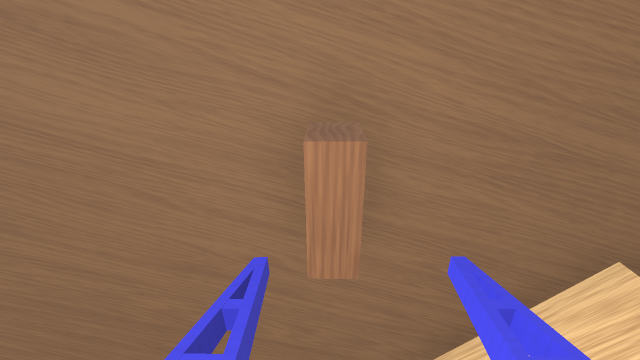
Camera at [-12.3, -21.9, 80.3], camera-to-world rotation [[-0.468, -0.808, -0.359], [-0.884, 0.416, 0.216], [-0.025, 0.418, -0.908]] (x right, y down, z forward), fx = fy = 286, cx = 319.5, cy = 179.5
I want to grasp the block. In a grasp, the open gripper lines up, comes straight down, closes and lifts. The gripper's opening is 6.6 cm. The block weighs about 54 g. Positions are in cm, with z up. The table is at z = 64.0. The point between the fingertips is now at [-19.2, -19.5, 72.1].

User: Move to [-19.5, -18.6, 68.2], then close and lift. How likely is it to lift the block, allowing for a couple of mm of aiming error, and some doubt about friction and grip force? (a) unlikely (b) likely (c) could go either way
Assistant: a

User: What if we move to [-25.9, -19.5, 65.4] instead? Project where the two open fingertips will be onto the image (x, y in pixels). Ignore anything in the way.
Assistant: [341, 267] and [441, 267]

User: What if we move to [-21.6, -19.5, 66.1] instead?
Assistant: [309, 223] and [422, 223]
